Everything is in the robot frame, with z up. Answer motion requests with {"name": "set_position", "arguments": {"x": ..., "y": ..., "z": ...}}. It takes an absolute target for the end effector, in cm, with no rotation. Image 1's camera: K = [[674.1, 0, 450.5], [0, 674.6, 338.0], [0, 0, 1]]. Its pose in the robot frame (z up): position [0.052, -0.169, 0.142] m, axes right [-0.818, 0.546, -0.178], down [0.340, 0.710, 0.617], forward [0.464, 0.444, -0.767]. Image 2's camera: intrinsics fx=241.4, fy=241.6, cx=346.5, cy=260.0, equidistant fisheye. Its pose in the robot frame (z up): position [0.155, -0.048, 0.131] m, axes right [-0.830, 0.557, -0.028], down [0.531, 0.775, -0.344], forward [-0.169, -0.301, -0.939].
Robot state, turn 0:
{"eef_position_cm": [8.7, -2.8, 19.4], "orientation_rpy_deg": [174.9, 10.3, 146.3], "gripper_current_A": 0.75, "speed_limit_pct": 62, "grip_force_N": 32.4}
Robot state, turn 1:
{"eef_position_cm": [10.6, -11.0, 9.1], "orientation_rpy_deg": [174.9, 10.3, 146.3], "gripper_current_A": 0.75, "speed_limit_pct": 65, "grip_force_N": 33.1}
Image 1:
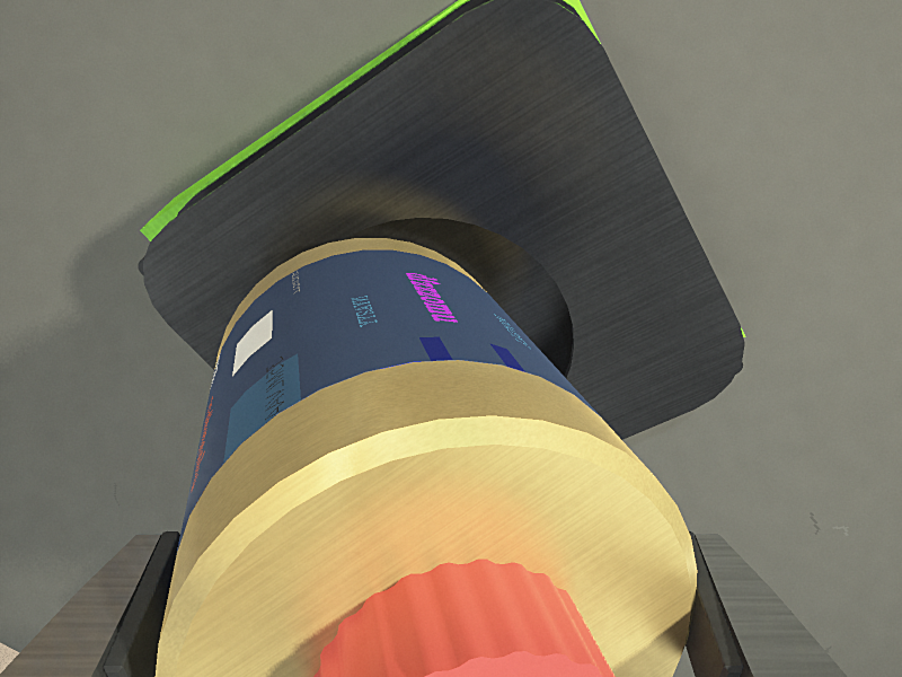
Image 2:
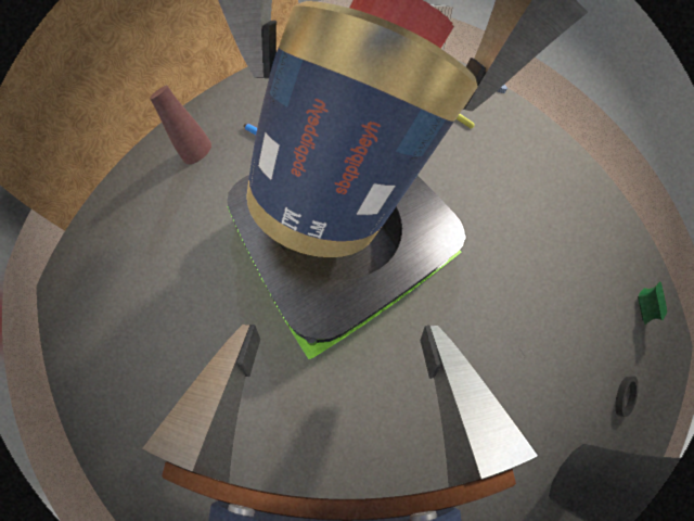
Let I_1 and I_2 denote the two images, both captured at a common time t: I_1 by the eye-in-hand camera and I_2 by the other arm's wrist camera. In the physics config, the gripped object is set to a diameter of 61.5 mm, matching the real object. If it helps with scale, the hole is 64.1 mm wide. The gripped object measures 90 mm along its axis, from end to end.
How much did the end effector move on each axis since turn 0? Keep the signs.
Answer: [1.9, -8.2, -10.3]
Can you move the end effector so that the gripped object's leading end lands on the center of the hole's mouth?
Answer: {"name": "set_position", "arguments": {"x": 9.7, "y": -10.3, "z": 7.9}}
